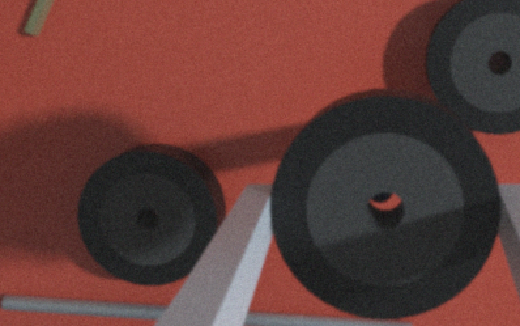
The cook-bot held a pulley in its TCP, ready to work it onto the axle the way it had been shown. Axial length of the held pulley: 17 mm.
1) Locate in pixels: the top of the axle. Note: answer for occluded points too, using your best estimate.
[379, 190]

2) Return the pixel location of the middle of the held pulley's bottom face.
[385, 192]

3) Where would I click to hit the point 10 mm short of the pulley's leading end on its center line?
[385, 203]

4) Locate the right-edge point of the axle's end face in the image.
[393, 190]

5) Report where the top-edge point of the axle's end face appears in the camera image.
[379, 177]

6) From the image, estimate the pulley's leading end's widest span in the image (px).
210

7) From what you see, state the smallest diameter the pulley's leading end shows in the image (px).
203

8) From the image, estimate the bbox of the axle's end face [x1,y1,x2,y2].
[366, 177, 393, 203]

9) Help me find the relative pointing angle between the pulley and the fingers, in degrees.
7

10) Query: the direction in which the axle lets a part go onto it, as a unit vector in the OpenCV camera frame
[0.00, -0.17, 0.99]

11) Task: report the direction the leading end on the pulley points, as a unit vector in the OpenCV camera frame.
[0.00, -0.17, 0.99]

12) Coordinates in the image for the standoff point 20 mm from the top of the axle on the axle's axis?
[379, 212]

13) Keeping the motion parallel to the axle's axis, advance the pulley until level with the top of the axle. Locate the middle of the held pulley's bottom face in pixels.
[385, 191]

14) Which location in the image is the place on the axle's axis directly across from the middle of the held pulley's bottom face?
[379, 191]

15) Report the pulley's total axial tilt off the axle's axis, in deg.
0
